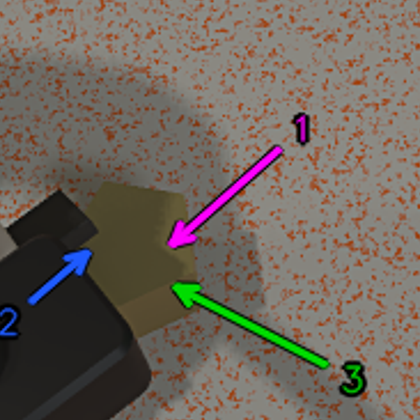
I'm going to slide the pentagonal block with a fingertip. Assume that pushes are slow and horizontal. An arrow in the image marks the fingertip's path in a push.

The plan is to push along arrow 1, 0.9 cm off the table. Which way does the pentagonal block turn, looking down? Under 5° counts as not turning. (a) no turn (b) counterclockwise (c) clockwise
a
